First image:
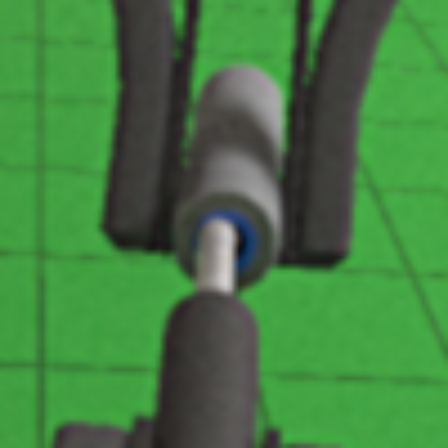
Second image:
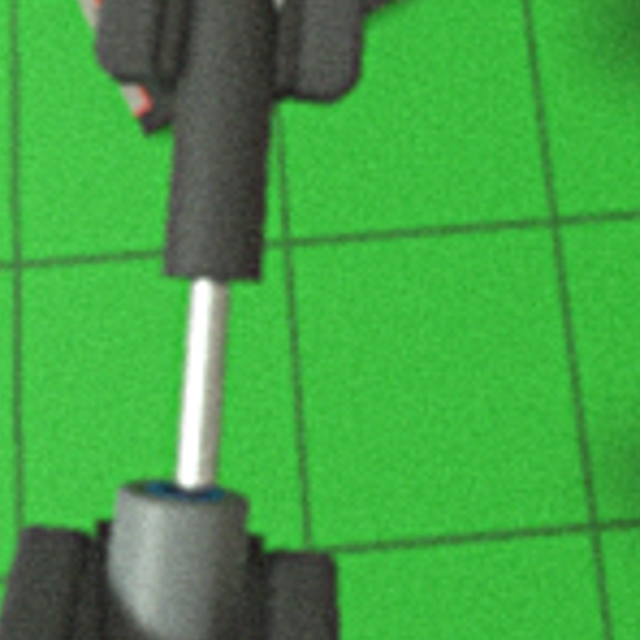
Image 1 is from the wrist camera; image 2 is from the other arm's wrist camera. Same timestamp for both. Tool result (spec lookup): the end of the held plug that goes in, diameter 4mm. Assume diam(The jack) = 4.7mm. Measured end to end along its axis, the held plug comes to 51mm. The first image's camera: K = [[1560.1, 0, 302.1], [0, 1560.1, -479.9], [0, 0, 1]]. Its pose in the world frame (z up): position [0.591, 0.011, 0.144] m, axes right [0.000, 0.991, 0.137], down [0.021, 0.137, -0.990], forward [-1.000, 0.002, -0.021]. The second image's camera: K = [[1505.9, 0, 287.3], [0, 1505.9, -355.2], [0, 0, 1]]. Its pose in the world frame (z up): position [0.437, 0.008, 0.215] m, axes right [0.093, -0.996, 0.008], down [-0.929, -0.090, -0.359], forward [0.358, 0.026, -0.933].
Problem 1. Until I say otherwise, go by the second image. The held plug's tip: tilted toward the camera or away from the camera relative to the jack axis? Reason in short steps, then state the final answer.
If it were straight, the held plug would be seen about 80° from end-on
It's seen about 87° from end-on
Its tail end leans 87 - 80 = 7° away from the camera, so its tip points toward the camera
So: toward
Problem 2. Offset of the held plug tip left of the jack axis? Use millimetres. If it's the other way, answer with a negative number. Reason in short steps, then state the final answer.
Tip at (196, 489), jack at (184, 491)
Gap along the axis ≈ 0.4 mm
Pushed straight in, it lands at (195, 495)
Its miss has a component of 11.4 px right
Scale that way ≈ 10.83 px/mm
Offset = 11.4 / 10.83 = 1.1 mm
So: -1.1
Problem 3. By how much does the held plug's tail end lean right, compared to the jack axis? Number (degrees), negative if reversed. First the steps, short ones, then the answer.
Tip at (196, 489)
30 mm back along its center line: (221, 150)
If it were straight, that would be at (230, 147)
The difference has a component of 8.8 px left
At about 10.01 px/mm, that's 8.8 / 10.01 = 0.9 mm
Its tail end leans asin(0.9 / 30) = 2° that way, so its tip points right
So: -2
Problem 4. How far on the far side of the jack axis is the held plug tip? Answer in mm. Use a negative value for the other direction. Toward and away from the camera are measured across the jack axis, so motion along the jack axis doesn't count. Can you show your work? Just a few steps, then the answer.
The second image: tip at (196, 489), jack at (184, 491)
The first image: tip at (217, 233), jack at (225, 242)
Let g be the gap along the axis, d the offset away from the second image's camera, and s the offset to the right in the second image
s ≈ 1.1 mm
In the second image it looks 0.2 mm out along the axis: 0.98 g + 0.17 d = 0.2
In the first image it looks -0.8 mm out along the axis: 0.42 g + 0.91 d = -0.8
Solving: g = 0.4 mm, d = -1.1 mm
So: -1.1
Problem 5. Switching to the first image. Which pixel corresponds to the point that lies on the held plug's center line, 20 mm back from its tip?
(210, 346)
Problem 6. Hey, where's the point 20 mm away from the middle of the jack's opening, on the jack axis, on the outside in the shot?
(216, 331)
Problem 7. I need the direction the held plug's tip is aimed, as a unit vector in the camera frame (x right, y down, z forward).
[-0.02, -0.12, 0.99]
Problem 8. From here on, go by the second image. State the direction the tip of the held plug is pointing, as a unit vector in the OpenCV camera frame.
[-0.06, 0.89, -0.45]
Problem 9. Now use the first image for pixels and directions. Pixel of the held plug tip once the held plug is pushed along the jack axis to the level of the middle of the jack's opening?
(217, 231)
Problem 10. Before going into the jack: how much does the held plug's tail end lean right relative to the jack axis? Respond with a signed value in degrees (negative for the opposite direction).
2
